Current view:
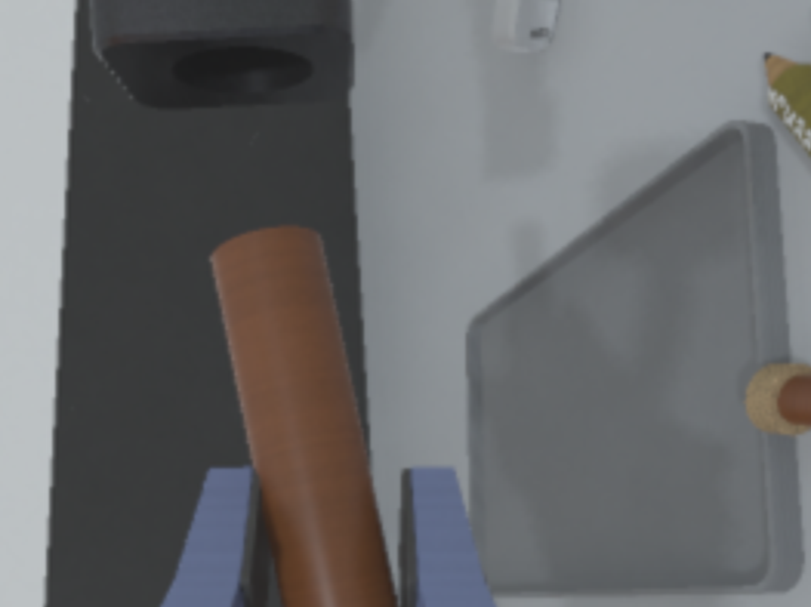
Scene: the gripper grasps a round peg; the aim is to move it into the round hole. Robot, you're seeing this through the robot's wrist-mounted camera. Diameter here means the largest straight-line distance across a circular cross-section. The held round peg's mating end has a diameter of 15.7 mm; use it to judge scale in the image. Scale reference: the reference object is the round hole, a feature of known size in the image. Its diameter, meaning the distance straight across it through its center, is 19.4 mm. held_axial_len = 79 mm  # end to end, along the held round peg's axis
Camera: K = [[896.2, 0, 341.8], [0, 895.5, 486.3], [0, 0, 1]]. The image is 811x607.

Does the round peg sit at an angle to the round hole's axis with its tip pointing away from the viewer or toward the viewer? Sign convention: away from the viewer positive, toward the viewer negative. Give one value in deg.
+13
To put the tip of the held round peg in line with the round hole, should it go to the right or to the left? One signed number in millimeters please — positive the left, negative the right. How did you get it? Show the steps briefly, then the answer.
Tip at [266, 250], round hole at [243, 71]
Gap along the axis ≈ 23.8 mm
Pushed straight in, it lands at [257, 72]
Its miss has a component of 14.0 px to the right
Scale that way ≈ 7.33 px/mm
Offset = 14.0 / 7.33 = 1.9 mm
Answer: +1.9
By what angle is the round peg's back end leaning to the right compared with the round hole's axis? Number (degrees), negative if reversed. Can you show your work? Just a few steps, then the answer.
Tip at [266, 250]
30 mm back along its center line: [309, 457]
If it were straight, that would be at [277, 461]
The difference has a component of 31.1 px to the right
At about 7.07 px/mm, that's 31.1 / 7.07 = 4.4 mm
Its back end leans asin(4.4 / 30) = 8° that way, so its tip points to the left
Answer: +8
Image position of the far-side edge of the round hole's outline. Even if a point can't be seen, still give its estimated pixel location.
[244, 93]
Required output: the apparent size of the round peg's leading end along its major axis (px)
111
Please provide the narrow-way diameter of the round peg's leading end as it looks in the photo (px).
39
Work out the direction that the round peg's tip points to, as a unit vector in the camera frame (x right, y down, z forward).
[-0.21, -0.98, 0.08]
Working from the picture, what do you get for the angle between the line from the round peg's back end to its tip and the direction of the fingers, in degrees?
43
